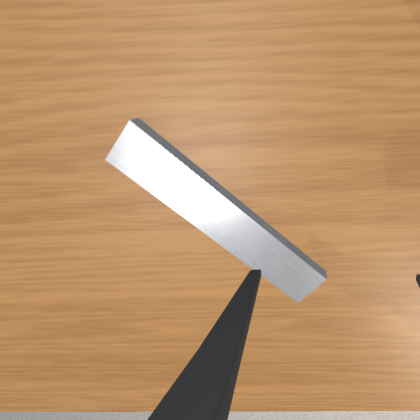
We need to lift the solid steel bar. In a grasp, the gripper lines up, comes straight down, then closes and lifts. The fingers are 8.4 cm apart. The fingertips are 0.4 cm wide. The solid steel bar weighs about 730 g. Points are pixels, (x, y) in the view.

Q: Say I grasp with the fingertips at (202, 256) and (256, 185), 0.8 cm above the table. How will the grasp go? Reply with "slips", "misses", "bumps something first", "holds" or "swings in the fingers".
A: holds
